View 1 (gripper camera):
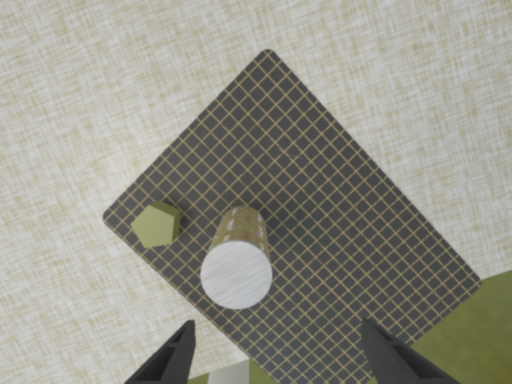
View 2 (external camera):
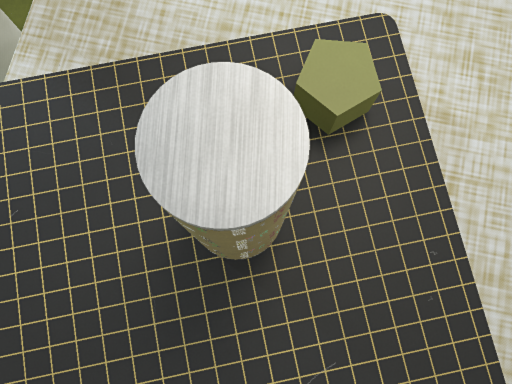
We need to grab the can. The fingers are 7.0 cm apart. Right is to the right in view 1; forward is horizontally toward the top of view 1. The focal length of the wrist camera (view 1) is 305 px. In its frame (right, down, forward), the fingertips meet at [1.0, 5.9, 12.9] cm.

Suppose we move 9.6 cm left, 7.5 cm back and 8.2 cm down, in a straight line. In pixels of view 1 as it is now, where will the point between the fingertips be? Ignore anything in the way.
[136, 359]

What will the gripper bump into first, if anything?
Nothing
